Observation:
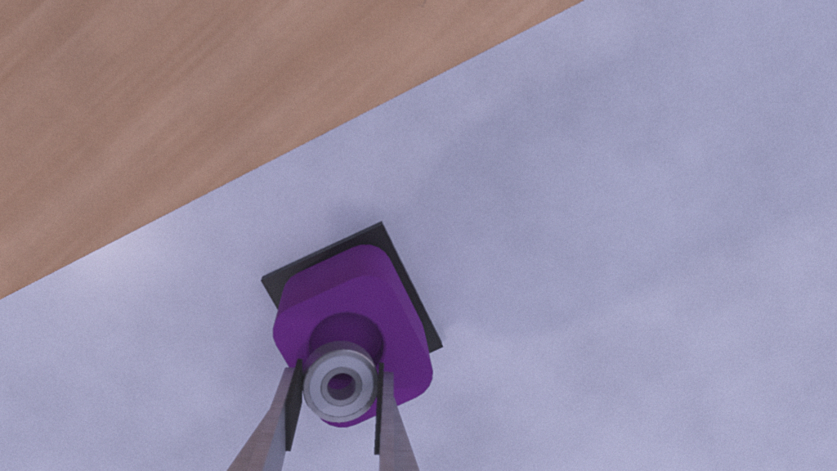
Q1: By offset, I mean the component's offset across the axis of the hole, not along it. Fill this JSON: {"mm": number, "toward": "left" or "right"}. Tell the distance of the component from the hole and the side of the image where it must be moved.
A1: {"mm": 2, "toward": "right"}
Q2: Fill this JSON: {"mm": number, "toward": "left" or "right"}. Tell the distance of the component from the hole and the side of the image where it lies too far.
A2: {"mm": 2, "toward": "left"}
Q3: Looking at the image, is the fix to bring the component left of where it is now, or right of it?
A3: The fix is to bring it right.
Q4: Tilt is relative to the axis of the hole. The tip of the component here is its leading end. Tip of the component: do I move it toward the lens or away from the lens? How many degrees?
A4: Toward the lens, 8°
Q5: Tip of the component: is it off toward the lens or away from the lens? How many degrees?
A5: Away from the lens, 8°
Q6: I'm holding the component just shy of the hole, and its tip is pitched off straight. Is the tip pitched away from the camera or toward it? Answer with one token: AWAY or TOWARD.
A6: AWAY
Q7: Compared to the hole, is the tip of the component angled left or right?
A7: Left.
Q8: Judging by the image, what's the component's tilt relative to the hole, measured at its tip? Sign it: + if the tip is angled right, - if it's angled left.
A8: -7°
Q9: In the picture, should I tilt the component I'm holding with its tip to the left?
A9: No
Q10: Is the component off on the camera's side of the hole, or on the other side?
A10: the other side
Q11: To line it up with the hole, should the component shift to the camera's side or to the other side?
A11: the camera's side
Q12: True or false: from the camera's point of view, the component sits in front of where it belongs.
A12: False
